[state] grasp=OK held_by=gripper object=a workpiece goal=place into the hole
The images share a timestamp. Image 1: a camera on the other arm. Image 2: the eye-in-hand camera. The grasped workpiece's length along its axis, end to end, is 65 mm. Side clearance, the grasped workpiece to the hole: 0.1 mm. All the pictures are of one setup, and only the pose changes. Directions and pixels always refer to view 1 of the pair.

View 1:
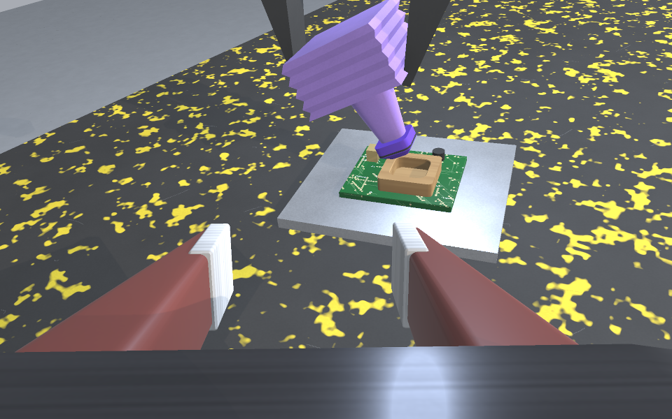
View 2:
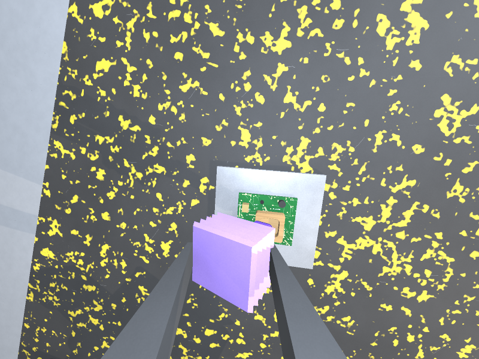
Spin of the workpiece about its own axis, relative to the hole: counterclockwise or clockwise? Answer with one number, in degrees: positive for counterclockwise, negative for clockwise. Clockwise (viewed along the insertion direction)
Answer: +1
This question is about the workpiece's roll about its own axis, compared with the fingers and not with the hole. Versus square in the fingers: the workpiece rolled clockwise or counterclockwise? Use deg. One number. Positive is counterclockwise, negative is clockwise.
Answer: -1
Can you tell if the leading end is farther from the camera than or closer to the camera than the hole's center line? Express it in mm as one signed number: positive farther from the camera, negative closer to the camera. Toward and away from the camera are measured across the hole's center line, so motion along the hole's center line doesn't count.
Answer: +1.5
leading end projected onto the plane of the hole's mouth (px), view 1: (401, 165)
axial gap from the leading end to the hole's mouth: 7.5 mm

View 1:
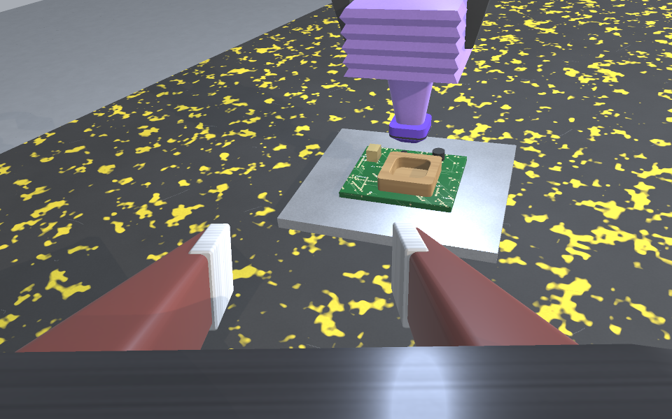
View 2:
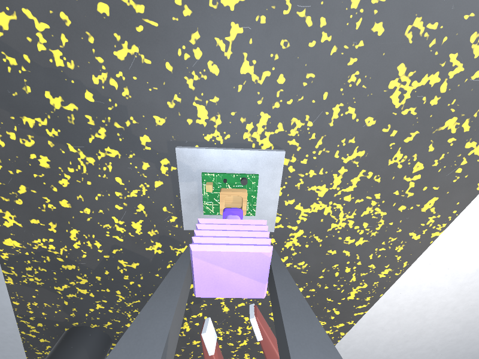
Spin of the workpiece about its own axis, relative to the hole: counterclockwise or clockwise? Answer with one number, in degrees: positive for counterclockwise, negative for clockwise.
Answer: 0
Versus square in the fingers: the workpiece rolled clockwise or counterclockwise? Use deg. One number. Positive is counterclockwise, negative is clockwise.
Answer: 0
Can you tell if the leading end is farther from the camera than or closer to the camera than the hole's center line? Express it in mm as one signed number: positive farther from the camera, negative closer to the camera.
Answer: -0.1
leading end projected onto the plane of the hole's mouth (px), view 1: (410, 167)
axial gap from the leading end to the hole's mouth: 16.2 mm

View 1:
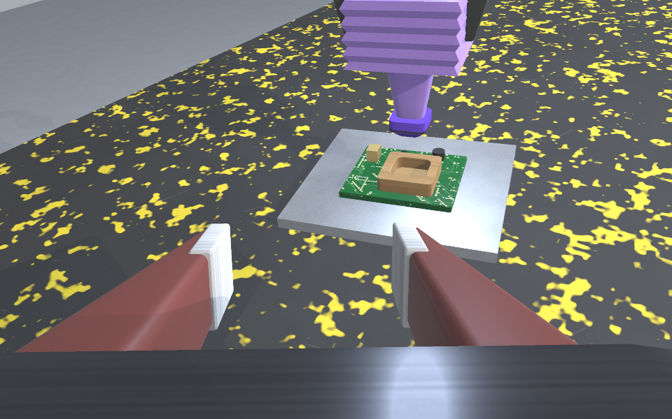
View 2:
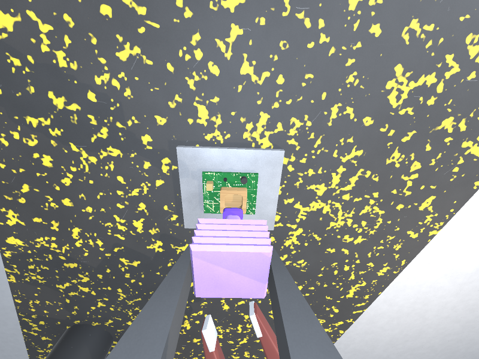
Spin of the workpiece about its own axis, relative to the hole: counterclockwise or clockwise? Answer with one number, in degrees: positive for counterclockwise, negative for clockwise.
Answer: 0
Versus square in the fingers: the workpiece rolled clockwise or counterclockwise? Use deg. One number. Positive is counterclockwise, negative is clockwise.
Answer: 0
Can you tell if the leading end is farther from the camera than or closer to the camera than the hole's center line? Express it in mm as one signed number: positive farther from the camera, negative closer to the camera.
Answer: 0.0
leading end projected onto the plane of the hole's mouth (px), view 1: (410, 167)
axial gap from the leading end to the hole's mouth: 19.2 mm

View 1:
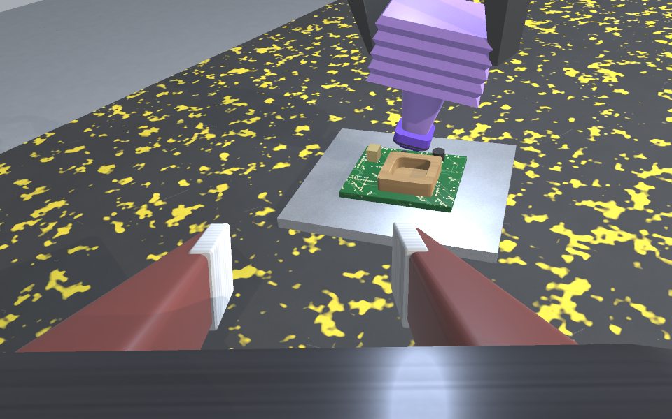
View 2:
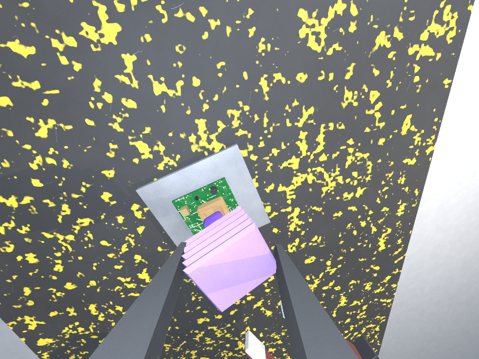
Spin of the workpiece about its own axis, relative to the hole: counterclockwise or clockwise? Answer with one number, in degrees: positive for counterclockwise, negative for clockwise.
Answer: +3
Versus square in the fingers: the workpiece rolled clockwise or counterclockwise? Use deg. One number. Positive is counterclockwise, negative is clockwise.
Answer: +29
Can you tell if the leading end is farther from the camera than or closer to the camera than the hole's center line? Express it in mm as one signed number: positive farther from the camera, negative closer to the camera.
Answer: +2.3
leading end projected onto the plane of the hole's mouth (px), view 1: (411, 164)
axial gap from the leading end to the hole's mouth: 11.1 mm

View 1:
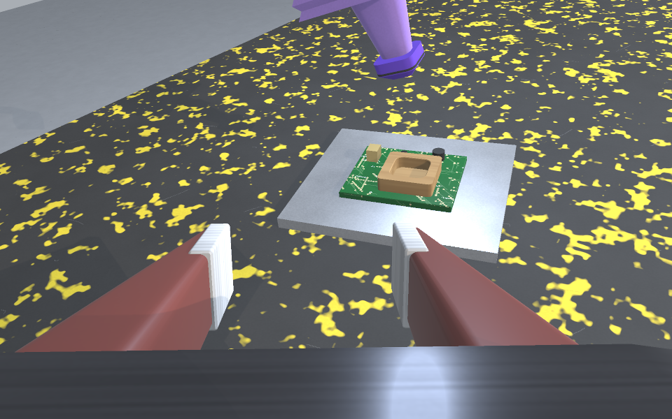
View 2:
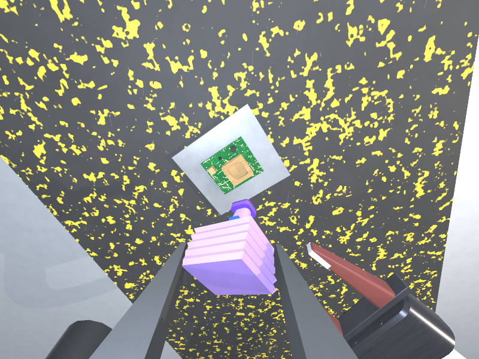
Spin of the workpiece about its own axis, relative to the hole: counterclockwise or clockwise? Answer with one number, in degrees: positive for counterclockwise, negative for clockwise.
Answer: -6
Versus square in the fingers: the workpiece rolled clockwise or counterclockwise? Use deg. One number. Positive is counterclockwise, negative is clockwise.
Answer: +32
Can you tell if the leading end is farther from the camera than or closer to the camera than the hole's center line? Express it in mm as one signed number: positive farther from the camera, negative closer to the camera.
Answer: -11.4
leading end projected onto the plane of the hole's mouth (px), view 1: (404, 179)
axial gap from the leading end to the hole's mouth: 52.9 mm

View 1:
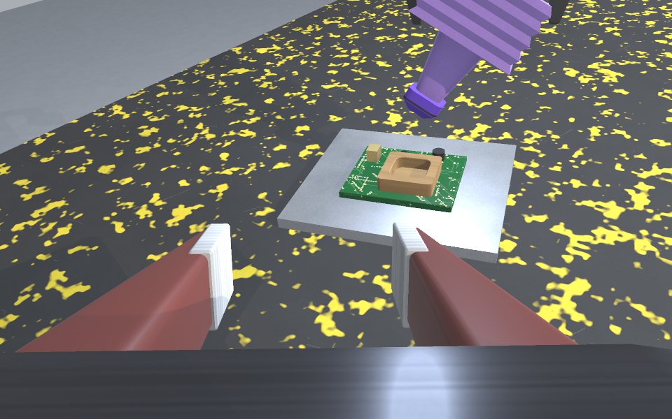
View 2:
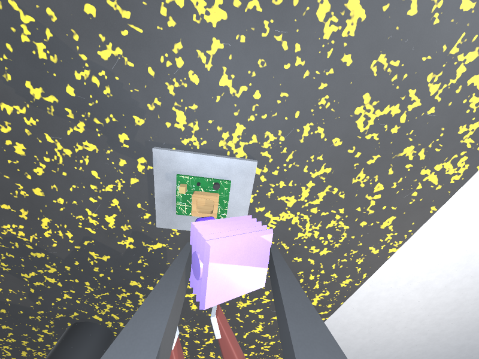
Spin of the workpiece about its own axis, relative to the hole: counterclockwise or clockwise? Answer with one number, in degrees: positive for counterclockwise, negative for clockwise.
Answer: -3
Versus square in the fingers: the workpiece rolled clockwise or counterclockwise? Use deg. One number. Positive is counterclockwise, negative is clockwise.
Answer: -5
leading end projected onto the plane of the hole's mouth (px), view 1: (416, 166)
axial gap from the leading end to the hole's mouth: 29.7 mm
